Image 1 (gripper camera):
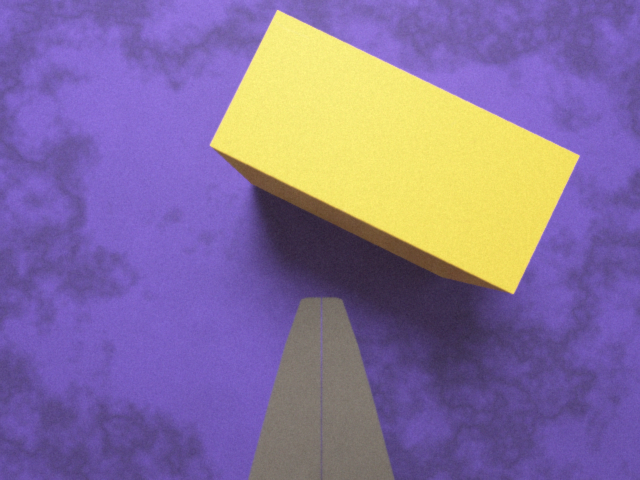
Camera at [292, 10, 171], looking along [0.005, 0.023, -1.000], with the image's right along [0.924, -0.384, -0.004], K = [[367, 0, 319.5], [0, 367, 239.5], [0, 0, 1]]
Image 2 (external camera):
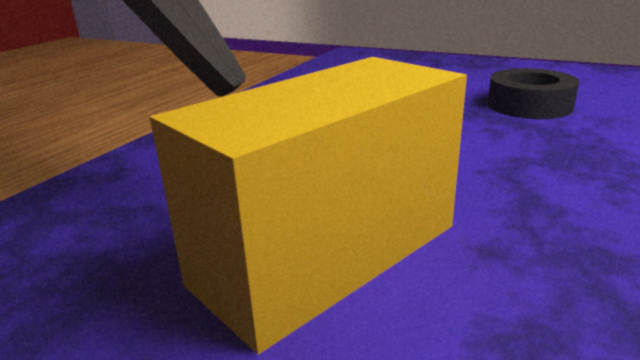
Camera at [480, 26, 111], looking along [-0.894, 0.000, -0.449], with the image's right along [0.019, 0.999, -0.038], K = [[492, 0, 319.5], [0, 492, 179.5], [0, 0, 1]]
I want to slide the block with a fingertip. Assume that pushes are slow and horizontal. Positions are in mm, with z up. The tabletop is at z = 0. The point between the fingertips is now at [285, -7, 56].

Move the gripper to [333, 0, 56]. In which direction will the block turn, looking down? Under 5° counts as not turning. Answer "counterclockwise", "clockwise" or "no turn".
counterclockwise

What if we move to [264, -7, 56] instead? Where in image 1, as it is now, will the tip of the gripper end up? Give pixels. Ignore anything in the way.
[258, 331]

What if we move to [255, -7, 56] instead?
[232, 342]

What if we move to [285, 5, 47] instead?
[307, 269]
